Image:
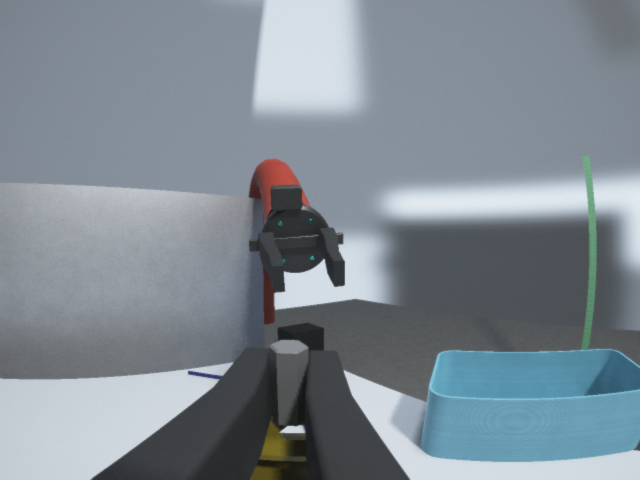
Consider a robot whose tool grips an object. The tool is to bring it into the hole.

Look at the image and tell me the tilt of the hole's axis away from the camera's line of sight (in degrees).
56

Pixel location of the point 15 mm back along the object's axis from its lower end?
(289, 380)

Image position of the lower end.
(289, 418)

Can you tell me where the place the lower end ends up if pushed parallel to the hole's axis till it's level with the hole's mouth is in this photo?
(290, 423)

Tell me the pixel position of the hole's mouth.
(297, 429)

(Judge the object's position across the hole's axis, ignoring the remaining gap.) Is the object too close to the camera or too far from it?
Too far

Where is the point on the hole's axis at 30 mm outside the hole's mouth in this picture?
(295, 347)

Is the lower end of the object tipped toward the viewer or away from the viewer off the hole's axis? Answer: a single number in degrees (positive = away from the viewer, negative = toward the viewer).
+3

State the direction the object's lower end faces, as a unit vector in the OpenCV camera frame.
[-0.02, 1.00, 0.02]
